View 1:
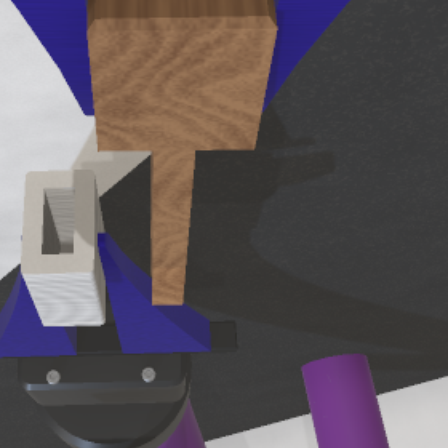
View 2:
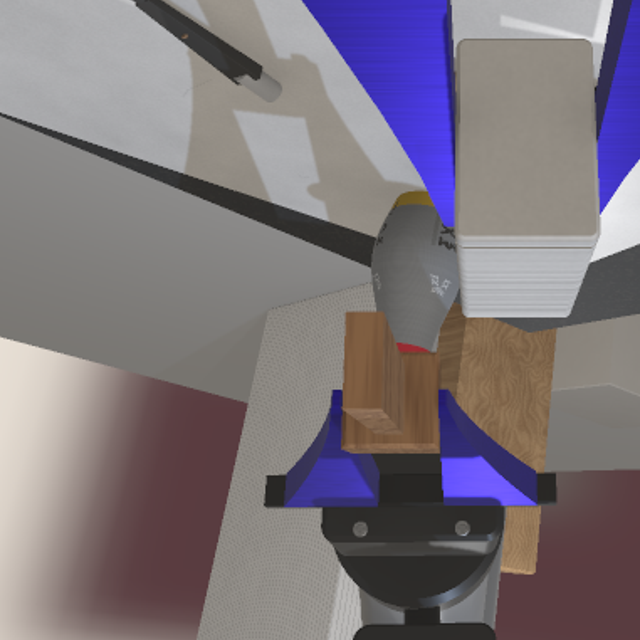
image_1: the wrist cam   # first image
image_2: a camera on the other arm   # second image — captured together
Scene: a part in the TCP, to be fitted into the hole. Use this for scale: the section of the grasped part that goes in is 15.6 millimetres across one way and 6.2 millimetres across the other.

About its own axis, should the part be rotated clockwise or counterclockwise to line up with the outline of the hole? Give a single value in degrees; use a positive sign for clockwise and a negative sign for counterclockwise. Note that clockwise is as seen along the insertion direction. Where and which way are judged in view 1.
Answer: -0.5
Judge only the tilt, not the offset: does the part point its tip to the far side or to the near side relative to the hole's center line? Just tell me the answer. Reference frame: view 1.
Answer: near side
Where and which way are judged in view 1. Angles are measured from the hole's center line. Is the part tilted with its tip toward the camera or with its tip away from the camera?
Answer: It's tilted 2.3° with its tip toward the camera.
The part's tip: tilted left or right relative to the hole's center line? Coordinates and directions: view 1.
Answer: left
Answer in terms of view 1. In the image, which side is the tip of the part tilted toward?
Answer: Left
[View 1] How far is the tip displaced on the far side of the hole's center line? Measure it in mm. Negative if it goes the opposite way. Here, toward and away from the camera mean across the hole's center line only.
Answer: -20.6
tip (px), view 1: (166, 269)
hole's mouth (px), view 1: (58, 220)
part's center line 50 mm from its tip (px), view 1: (171, 139)
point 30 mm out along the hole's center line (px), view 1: (41, 157)
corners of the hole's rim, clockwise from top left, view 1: (44, 188), (74, 187), (73, 253), (41, 254)
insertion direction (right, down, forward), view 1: [0.05, 0.53, 0.85]
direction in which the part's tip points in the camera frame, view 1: [0.02, 0.56, 0.83]
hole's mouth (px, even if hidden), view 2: (515, 236)
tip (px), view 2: (363, 359)
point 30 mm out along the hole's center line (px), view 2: (510, 286)
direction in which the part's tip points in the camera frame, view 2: [0.03, -0.28, -0.96]
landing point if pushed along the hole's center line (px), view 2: (353, 345)
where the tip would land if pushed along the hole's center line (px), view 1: (166, 288)
